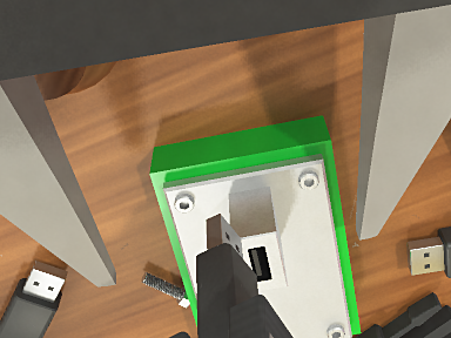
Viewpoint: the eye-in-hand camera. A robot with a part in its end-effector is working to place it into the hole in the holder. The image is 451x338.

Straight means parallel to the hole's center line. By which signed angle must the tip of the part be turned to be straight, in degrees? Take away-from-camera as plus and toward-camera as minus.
+7°
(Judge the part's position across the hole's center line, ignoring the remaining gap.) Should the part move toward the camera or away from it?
away
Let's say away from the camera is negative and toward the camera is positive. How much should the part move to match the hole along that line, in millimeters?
-14.1 mm
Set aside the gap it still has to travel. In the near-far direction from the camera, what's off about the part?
It's too near the camera.
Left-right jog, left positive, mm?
-9.3 mm
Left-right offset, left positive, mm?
9.3 mm
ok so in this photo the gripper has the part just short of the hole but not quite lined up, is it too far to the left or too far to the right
too far to the left
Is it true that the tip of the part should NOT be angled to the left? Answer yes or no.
yes
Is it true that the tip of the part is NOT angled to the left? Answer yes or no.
no
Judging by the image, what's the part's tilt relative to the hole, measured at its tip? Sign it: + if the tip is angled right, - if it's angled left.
-2°
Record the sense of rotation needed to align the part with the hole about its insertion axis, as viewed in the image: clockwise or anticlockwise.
clockwise
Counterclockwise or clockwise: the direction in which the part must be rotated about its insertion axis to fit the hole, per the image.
clockwise
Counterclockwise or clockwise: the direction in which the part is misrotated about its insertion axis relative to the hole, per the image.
counterclockwise
